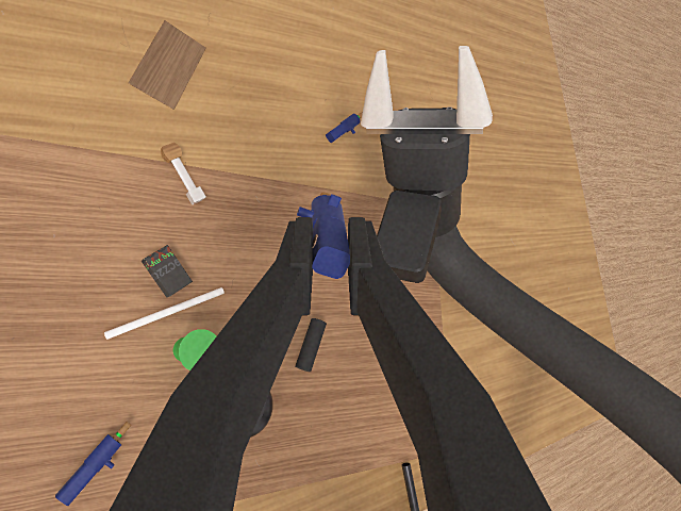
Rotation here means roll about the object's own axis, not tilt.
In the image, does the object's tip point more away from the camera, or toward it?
Away
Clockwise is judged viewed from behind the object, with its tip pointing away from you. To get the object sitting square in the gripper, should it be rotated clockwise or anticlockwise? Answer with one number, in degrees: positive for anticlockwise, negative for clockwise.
+21.9
